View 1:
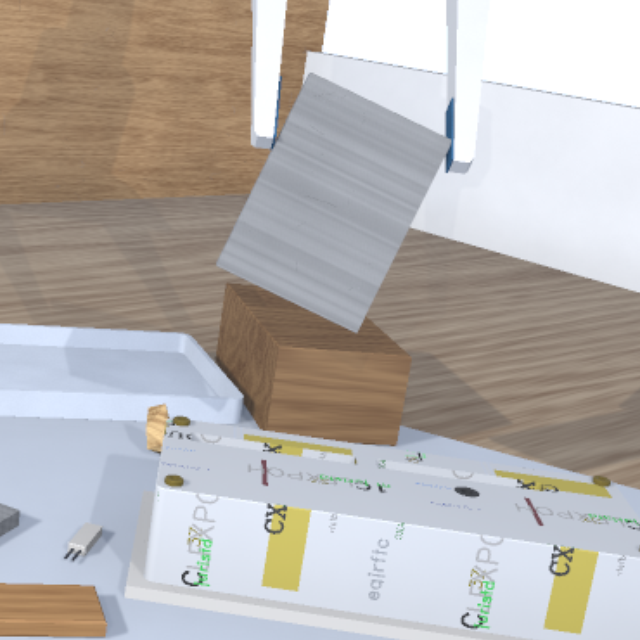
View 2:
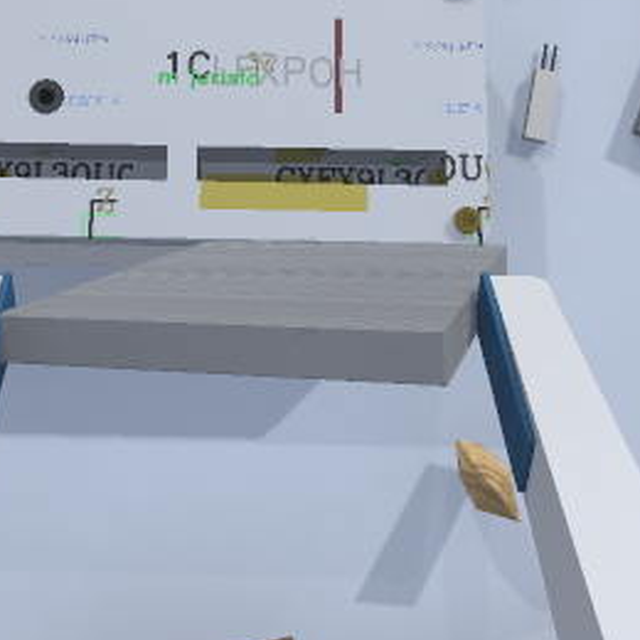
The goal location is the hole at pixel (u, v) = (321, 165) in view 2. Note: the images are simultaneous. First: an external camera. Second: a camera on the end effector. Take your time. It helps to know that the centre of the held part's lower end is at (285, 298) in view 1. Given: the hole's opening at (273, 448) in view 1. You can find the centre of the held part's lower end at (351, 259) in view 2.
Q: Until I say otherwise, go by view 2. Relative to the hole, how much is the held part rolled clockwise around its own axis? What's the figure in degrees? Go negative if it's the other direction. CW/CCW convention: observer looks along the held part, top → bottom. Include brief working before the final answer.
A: Across its bottom, its midline runs from (350, 242) to (351, 275)
Matched to the hole, that would run from (351, 242) to (351, 275)
So it's rolled about 1° counterclockwise
Answer: -1

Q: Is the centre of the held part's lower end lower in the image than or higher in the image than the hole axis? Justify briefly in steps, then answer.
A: Bottom at (351, 259), hole at (321, 165)
Gap along the axis ≈ 47.6 mm
Pushed straight in, it lands at (331, 266)
Its miss has a component of 100.7 px toward the bottom of the picture
Scale that way ≈ 4.49 px/mm
Offset = 100.7 / 4.49 = 22.4 mm
Answer: Lower

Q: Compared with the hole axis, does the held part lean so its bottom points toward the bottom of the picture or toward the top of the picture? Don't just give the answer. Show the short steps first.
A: Bottom at (351, 259)
50 mm back along its center line: (269, 308)
If it were straight, that would be at (386, 246)
The difference has a component of 62.4 px toward the bottom of the picture
At about 7.55 px/mm, that's 62.4 / 7.55 = 8.3 mm
Its top leans asin(8.3 / 50) = 10° that way, so its bottom points toward the top of the picture
Answer: Up

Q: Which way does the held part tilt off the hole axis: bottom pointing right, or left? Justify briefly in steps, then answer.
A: Bottom at (351, 259)
50 mm back along its center line: (269, 308)
If it were straight, that would be at (386, 246)
The difference has a component of 116.6 px left
At about 7.39 px/mm, that's 116.6 / 7.39 = 15.8 mm
Its top leans asin(15.8 / 50) = 18° that way, so its bottom points right
Answer: Right

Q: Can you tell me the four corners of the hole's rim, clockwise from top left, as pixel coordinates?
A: (197, 145), (446, 150), (447, 185), (196, 181)

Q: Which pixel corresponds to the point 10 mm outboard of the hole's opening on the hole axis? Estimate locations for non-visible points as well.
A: (324, 160)

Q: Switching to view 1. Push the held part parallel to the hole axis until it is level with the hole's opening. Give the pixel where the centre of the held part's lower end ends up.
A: (266, 425)
